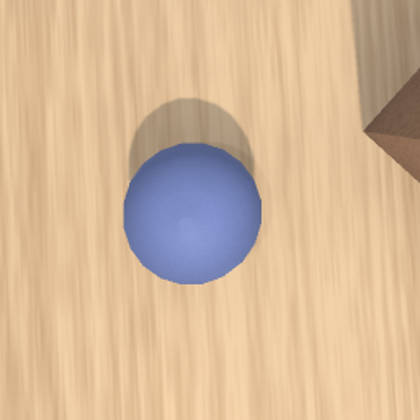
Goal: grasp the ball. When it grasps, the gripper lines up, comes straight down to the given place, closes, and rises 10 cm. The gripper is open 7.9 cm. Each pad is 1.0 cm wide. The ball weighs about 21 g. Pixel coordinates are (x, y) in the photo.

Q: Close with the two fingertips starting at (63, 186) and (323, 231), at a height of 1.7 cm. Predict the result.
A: It's held firmly, and lifts cleanly.
